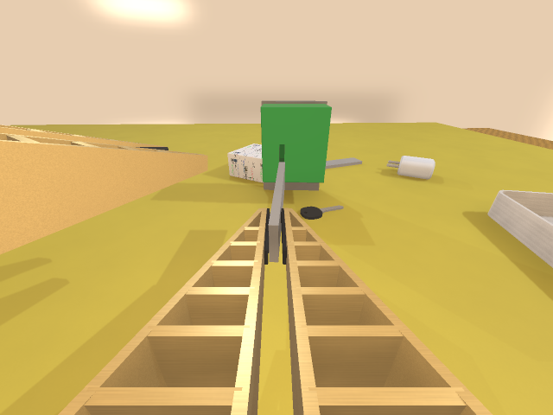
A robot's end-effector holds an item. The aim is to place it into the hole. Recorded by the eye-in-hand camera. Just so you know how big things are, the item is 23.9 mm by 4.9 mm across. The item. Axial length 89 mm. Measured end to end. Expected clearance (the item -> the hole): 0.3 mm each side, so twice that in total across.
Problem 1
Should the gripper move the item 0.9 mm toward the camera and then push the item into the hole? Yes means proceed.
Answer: No. Swing the item's tail end 3 degrees right and 2 degrees toward the camera, pivoting on its tip. Then make that move, and push it straight in.
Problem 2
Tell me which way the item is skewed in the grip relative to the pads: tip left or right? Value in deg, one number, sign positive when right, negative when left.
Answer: 4
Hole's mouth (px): [281, 156]
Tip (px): [281, 175]
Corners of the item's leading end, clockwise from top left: [279, 162], [285, 162], [284, 188], [278, 188]
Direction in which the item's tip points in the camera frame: [0.07, -0.51, 0.86]
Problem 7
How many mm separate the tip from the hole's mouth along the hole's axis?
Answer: Unclear at this size: roughly 47 to 72 mm. A closer look would settle it.
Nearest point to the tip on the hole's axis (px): [281, 174]
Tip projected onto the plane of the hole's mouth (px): [282, 157]
